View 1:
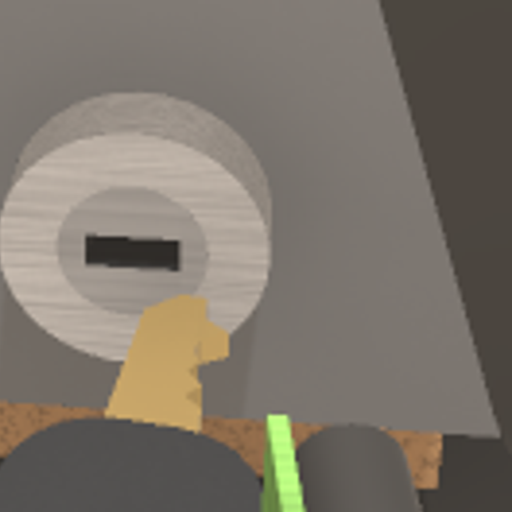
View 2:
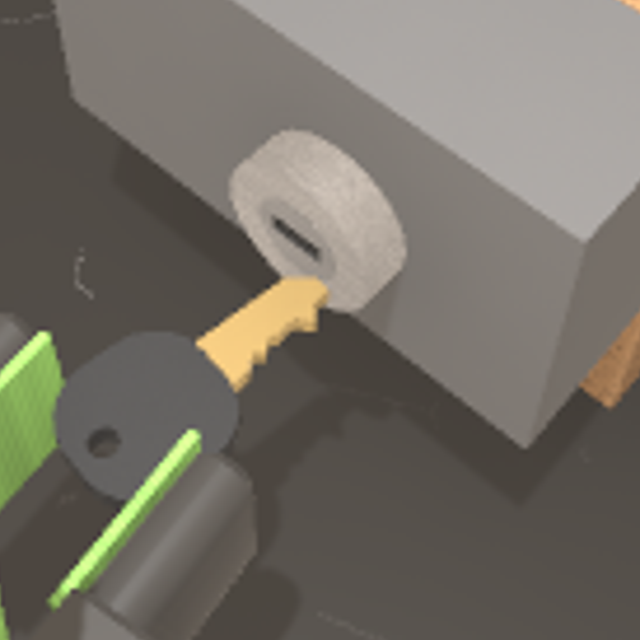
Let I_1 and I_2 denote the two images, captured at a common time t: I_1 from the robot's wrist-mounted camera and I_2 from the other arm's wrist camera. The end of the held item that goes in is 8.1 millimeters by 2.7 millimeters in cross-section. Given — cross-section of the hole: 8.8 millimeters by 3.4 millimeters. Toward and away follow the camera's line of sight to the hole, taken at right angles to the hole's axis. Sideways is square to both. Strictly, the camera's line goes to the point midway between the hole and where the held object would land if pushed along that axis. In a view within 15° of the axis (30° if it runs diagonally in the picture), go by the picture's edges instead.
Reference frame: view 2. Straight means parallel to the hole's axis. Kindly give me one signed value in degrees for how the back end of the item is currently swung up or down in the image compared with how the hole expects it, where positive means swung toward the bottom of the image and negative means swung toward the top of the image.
-7.0°

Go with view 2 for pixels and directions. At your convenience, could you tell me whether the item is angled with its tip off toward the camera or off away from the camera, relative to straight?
Toward

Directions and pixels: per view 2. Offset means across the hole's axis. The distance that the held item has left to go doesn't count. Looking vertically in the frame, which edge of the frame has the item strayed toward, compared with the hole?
The bottom edge
